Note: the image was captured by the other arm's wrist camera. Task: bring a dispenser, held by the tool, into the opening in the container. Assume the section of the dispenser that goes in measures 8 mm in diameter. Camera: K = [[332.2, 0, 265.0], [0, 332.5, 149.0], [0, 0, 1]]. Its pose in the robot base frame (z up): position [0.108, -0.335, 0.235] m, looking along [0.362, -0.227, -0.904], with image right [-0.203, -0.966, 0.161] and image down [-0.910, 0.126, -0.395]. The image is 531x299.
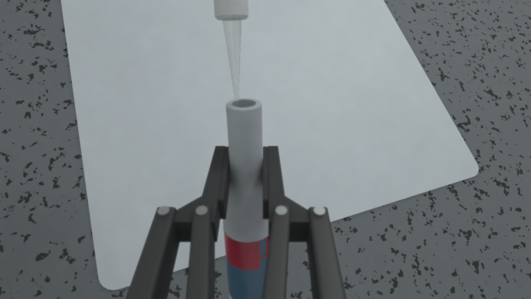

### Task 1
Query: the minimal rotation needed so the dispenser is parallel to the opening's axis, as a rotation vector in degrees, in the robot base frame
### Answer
[-1, -11, 1]
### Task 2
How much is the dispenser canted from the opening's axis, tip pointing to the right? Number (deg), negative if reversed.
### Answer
+0.5
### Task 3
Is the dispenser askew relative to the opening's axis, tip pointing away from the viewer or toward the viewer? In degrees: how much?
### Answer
toward, 11.0°
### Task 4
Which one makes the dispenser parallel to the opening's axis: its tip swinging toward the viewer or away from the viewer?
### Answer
away
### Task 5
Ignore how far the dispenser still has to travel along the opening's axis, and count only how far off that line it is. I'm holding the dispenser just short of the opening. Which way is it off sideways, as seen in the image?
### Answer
Left.
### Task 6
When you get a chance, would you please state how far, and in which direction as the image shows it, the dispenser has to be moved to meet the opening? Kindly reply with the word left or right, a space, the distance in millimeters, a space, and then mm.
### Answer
right 3.1 mm
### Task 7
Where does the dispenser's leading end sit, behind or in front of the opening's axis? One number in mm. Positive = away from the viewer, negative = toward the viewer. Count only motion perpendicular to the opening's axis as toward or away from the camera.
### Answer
-2.4
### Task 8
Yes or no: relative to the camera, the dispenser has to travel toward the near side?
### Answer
No
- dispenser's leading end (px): (236, 101)
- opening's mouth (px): (243, 103)
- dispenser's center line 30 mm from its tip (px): (232, 29)
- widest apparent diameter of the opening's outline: 25 px
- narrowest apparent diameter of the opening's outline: 8 px
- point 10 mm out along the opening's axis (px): (242, 81)
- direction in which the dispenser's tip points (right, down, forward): [0.03, 0.96, 0.27]
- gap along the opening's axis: 2.0 mm
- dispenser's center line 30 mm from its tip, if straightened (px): (233, 29)
